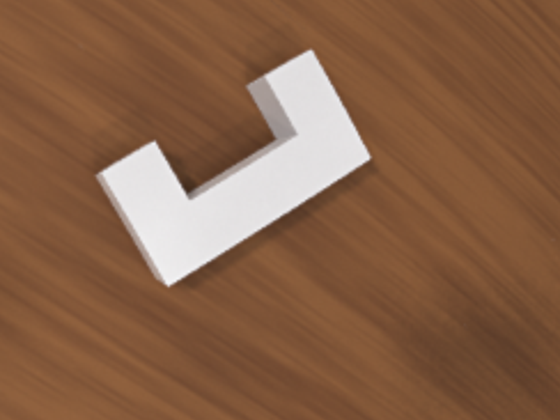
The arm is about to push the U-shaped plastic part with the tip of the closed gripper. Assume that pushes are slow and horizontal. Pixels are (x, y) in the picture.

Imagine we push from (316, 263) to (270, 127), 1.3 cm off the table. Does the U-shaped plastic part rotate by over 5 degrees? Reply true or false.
true
